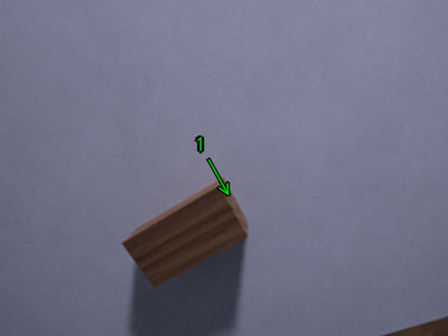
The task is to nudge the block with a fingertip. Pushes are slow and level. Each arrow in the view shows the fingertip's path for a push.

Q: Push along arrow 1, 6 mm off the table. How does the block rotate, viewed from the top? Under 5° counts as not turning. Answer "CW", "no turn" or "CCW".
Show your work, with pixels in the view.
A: The push goes from (208, 159) to (227, 194).
In the view, it goes mostly down.
The center of mass is at (188, 231). Projected to the push's height, it's at (192, 226).
The push's line passes right of the center of mass.
Pushing down, right of the center of mass, turns it clockwise.
Answer: CW
